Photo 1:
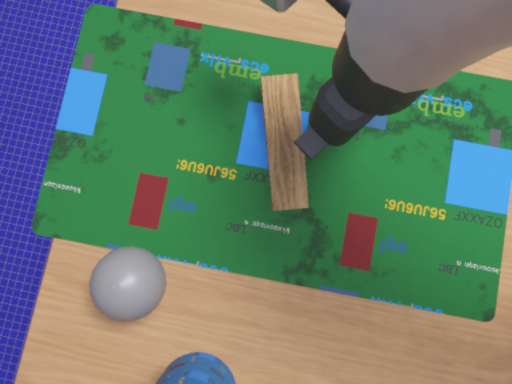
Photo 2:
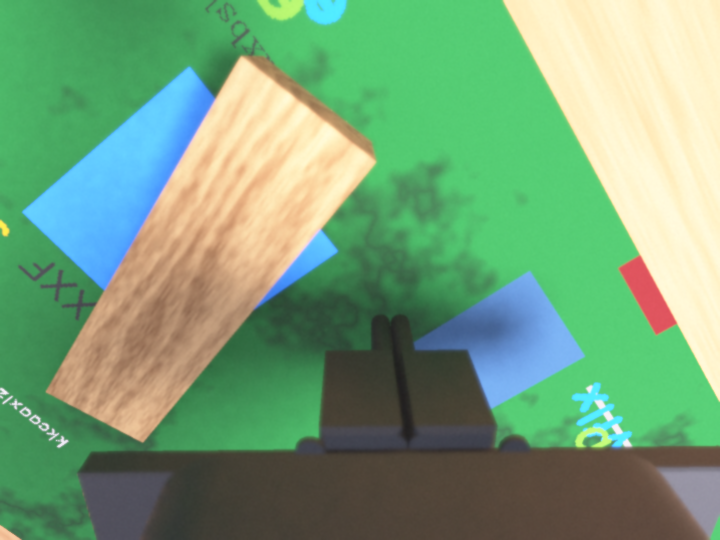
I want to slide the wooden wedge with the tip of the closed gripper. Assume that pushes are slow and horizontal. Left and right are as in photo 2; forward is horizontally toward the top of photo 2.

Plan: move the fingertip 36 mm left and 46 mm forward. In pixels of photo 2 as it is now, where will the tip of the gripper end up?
(241, 186)

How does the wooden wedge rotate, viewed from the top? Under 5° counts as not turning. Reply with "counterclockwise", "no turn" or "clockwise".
counterclockwise
